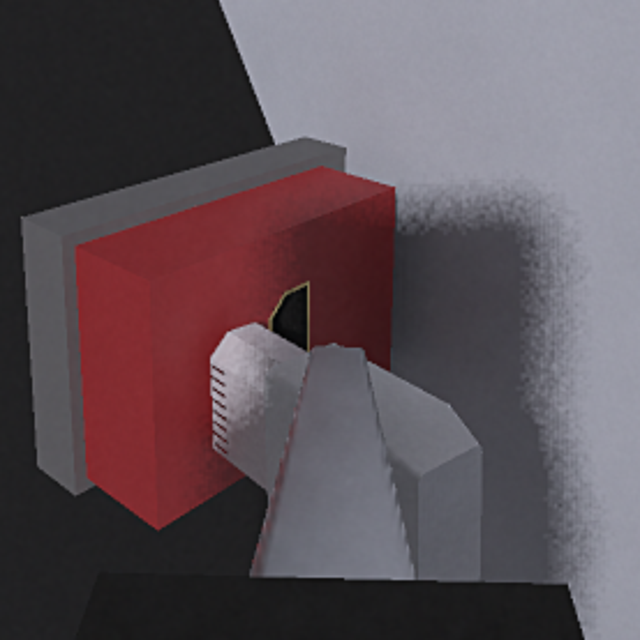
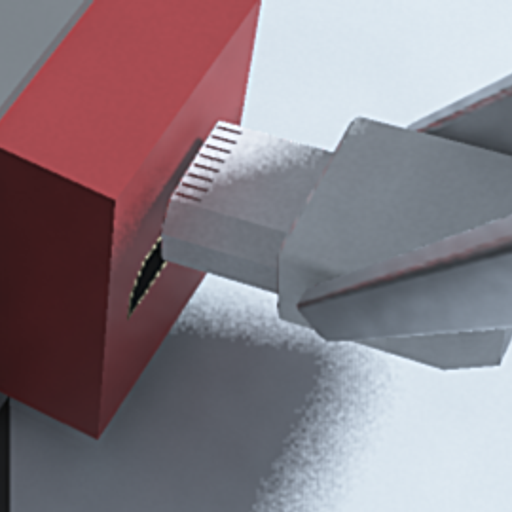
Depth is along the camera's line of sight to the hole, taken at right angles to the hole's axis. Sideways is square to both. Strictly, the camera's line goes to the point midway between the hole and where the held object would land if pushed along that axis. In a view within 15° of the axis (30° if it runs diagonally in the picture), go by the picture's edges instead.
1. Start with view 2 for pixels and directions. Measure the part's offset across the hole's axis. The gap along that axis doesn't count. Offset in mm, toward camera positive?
11.6 mm

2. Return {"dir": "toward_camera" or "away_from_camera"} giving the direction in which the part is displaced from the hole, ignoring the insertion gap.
{"dir": "toward_camera"}

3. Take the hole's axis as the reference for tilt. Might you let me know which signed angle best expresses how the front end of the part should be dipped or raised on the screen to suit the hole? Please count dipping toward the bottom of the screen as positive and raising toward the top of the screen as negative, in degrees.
-7.4°

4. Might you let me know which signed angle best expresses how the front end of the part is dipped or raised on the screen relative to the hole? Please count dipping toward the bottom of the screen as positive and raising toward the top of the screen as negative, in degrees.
+7.4°

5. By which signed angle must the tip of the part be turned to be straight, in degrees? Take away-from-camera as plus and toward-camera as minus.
-5.3°

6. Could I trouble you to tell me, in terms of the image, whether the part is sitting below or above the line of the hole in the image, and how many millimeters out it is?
Above, 8.9 mm

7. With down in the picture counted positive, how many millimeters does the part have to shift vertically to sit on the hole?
8.9 mm

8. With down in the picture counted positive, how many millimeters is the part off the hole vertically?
-8.9 mm
